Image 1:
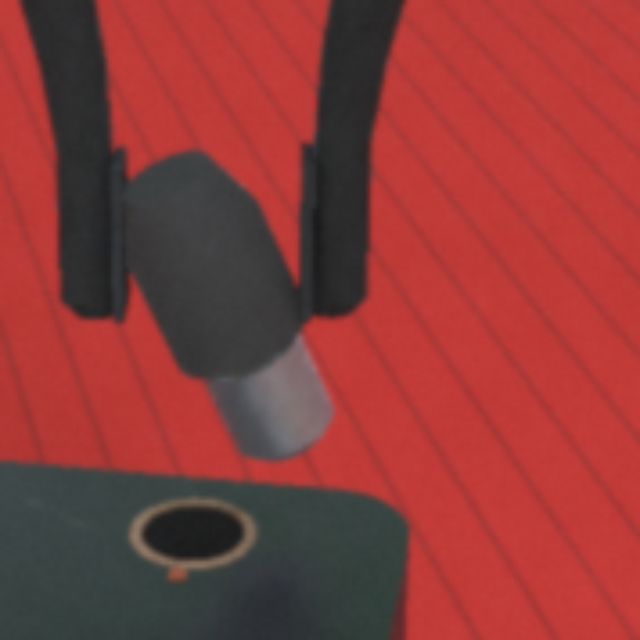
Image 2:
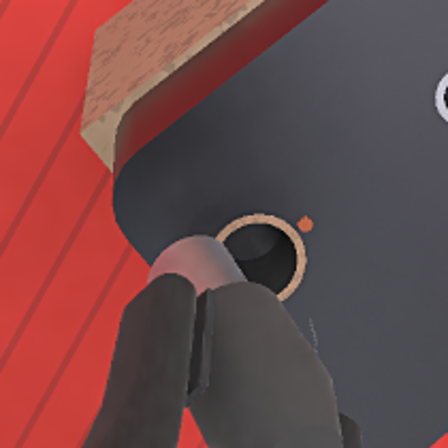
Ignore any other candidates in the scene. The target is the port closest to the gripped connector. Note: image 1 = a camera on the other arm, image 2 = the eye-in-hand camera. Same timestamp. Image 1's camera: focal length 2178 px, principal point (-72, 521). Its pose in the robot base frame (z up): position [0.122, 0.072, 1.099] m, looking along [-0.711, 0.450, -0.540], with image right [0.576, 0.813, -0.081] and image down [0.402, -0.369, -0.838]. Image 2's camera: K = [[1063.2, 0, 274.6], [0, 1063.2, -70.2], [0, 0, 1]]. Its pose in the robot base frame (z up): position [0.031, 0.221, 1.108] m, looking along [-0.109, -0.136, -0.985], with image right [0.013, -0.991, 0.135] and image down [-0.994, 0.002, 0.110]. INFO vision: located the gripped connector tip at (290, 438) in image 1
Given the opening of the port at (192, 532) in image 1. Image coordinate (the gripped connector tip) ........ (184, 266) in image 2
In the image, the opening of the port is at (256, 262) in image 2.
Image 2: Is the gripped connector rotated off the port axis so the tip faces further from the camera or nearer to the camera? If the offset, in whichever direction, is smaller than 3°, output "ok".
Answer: nearer
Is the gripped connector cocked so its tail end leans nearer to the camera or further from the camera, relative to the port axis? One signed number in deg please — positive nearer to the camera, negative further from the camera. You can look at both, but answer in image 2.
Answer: -17
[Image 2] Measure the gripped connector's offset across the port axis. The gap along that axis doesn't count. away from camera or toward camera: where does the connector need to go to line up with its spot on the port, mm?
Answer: away from camera, 6.1 mm
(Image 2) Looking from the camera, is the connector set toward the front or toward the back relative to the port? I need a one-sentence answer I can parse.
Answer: It is set toward the front.
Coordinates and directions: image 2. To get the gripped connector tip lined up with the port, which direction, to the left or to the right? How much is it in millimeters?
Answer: right, 9.5 mm
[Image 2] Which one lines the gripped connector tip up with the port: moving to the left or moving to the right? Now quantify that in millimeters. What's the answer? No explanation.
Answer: right, 9.5 mm
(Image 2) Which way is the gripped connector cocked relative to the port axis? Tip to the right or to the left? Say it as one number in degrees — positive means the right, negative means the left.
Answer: -14
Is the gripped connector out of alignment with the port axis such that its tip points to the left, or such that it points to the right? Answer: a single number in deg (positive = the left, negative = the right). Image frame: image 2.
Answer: +14
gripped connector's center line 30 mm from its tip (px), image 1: (181, 211)
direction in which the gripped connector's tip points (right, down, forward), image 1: [0.45, 0.76, 0.48]
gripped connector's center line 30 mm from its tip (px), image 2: (283, 435)
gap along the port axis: 9.5 mm
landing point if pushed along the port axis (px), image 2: (181, 237)
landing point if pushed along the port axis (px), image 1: (289, 512)
